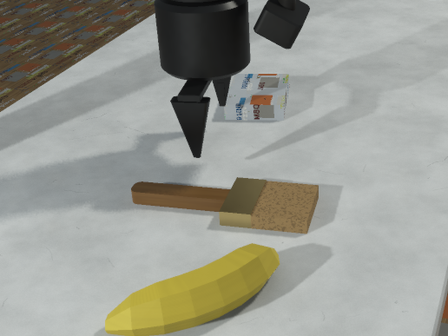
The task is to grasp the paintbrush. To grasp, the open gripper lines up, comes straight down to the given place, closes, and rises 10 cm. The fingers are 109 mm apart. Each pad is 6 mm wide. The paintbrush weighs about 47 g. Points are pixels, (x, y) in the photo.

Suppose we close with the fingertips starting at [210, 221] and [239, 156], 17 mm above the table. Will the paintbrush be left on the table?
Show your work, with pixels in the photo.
Way in: clear.
Between the pads: nothing. They close 4 mm short of it.
Answer: Yes.
